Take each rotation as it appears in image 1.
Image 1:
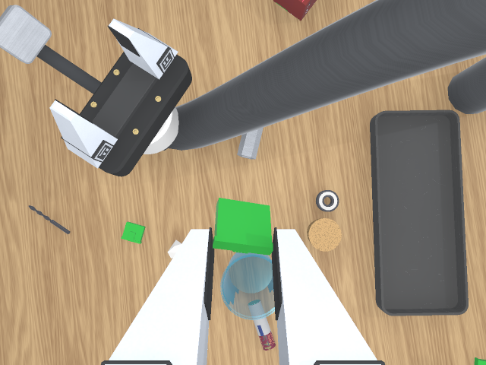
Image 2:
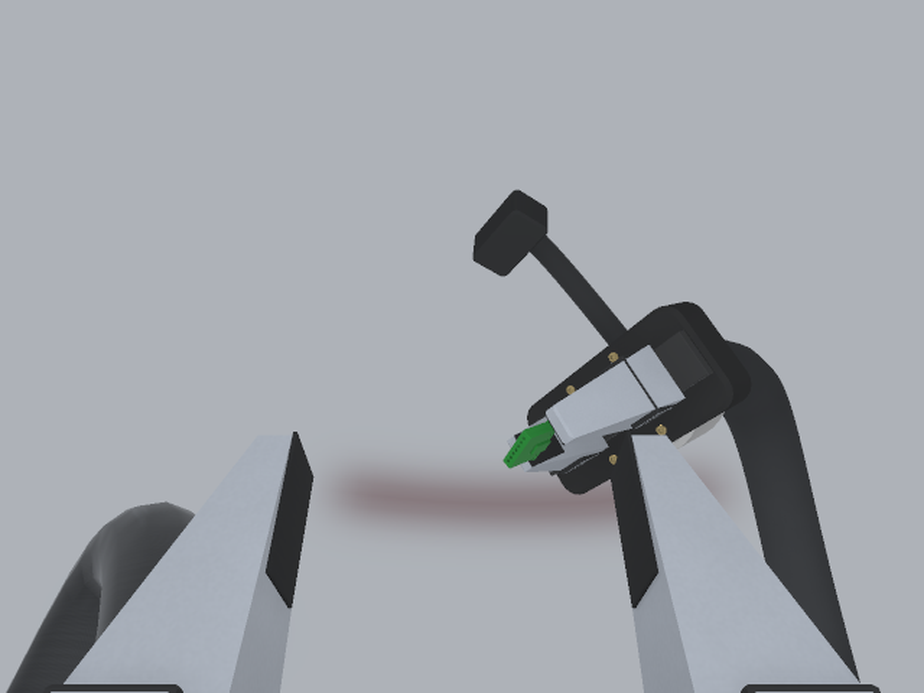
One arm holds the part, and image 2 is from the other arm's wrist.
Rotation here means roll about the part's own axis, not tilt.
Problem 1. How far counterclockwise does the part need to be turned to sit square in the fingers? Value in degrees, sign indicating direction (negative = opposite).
15
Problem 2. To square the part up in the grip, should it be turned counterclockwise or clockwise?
counterclockwise
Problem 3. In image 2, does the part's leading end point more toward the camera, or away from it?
toward
